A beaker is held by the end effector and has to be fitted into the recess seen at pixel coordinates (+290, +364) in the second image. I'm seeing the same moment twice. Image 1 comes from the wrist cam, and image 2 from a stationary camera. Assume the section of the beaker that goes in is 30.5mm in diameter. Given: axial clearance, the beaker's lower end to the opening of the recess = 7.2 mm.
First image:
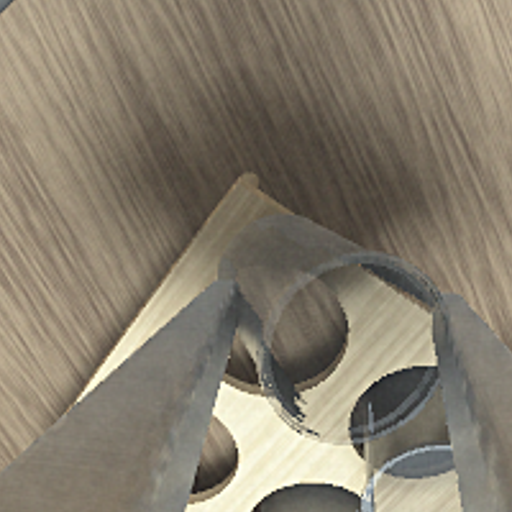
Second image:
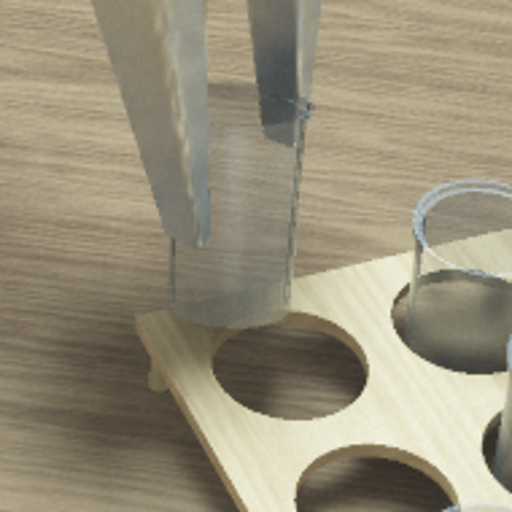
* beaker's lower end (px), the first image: (280, 277)
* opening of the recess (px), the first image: (270, 333)
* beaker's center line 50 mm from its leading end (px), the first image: (354, 347)
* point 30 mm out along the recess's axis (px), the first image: (267, 403)
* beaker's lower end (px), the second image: (228, 305)
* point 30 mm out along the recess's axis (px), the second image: (302, 274)
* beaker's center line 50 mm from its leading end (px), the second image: (237, 114)
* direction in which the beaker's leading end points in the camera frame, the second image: [-0.04, 0.92, 0.40]
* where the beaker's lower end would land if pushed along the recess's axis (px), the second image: (226, 326)
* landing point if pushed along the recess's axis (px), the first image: (281, 263)

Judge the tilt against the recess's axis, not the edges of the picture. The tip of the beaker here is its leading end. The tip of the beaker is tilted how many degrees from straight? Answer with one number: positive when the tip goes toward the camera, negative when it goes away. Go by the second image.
+20°

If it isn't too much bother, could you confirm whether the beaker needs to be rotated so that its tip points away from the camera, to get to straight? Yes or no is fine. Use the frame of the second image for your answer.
Yes

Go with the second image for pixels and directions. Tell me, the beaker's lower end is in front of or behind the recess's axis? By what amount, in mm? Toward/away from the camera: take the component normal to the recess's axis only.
behind, 11 mm

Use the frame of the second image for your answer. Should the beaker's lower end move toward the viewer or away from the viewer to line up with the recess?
toward

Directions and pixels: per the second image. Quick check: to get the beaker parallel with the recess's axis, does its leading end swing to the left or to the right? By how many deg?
left, 4 degrees

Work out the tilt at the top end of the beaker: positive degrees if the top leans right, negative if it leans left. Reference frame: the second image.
-4°

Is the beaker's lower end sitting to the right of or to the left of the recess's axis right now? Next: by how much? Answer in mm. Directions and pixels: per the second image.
left, 17 mm

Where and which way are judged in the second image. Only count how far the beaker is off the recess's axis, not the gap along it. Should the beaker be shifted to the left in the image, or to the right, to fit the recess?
It should be shifted to the right.

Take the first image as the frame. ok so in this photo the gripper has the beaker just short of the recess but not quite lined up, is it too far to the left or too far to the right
too far to the right

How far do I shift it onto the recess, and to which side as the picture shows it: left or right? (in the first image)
2 mm to the left
